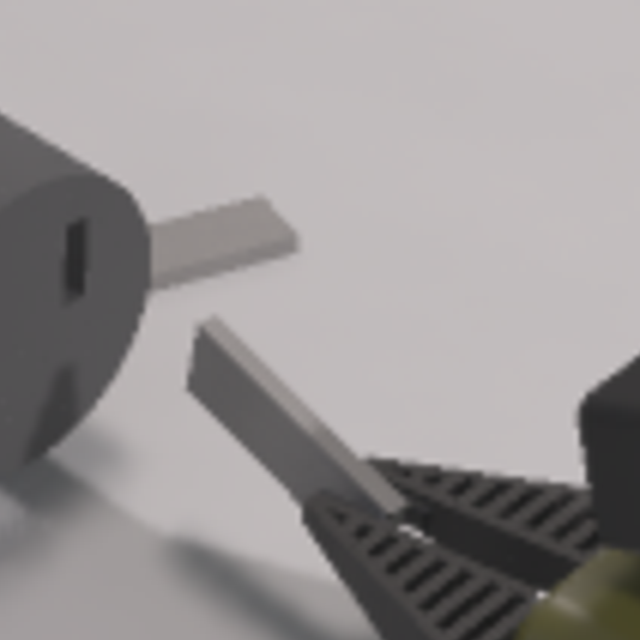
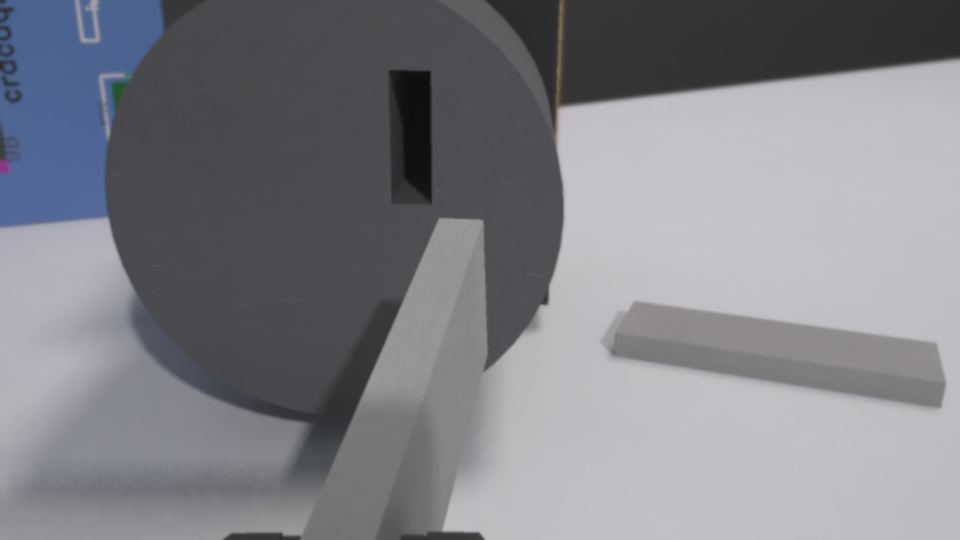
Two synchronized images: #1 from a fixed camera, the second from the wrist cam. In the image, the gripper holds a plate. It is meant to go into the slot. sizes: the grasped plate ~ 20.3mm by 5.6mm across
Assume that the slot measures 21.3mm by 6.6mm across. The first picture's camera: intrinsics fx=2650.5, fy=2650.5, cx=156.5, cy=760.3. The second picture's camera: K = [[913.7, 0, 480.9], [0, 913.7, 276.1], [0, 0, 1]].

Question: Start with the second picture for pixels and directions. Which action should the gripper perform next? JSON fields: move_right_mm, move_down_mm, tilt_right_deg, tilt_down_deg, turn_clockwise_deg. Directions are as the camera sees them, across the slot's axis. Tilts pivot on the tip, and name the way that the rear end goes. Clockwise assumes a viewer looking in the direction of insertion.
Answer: {"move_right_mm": -10.1, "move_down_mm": -13.6, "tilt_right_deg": 6, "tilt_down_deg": -10, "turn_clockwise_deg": 1}
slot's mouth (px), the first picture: x=75, y=261
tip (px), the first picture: x=200, y=351
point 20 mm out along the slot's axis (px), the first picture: x=138, y=300
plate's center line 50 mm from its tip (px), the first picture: x=342, y=494
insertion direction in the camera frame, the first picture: [-0.70, -0.52, 0.48]
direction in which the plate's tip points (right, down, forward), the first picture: [-0.61, -0.68, 0.41]
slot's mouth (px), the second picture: x=410, y=139
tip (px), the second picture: x=464, y=287
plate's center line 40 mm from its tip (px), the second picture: x=394, y=501
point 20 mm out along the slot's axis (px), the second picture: x=394, y=168
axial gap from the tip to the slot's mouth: 30 mm
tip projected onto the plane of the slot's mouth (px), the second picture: x=474, y=222
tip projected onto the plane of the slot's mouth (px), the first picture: x=107, y=293

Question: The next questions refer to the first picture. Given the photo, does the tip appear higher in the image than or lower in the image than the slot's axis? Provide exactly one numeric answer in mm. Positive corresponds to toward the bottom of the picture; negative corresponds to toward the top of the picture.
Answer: 2

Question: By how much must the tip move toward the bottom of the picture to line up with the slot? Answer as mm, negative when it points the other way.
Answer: -2

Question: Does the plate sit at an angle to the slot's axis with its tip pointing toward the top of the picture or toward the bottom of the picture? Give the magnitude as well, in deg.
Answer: up, 11°

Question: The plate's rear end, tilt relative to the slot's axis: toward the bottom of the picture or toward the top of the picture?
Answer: down
